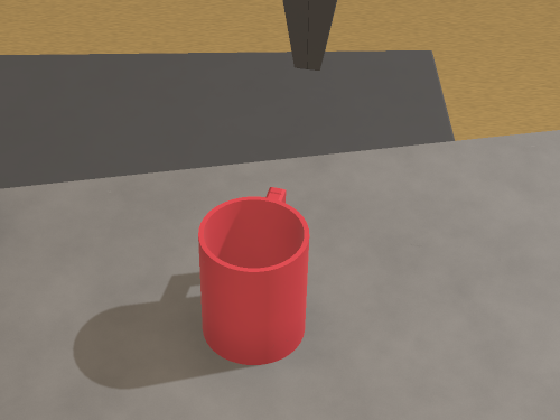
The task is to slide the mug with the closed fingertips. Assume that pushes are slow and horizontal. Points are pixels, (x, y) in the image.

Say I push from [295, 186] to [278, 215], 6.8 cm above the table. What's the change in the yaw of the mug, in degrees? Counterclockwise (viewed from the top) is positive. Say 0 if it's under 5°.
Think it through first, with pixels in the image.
In the image, it goes mostly down.
The center of mass is at [256, 281]. Projected to the push's height, it's at [256, 252].
The push's line passes through the center of mass.
Pushing down, through the center of mass, slides it with almost no turn.
Answer: 0
